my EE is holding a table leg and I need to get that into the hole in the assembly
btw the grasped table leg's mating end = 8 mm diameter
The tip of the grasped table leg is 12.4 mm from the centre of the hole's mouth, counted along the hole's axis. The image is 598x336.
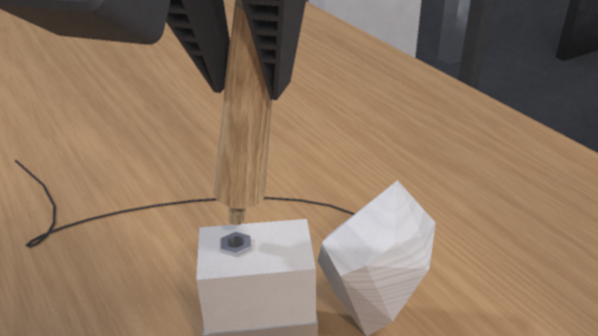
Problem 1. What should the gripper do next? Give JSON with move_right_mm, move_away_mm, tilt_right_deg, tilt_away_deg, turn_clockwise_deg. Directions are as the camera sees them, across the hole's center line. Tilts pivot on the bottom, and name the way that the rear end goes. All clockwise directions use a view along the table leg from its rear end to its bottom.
{"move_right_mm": -1.3, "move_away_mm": -1.4, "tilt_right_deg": -8, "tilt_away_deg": 8, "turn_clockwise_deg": 0}
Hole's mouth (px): (235, 241)
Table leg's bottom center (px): (236, 220)
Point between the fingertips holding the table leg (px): (252, 87)
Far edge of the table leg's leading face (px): (235, 214)
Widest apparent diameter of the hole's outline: 18 px
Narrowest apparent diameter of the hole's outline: 11 px
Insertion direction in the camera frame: [-0.03, 0.81, 0.58]
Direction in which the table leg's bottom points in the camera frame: [-0.20, 0.73, 0.65]
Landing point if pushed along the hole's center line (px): (238, 239)
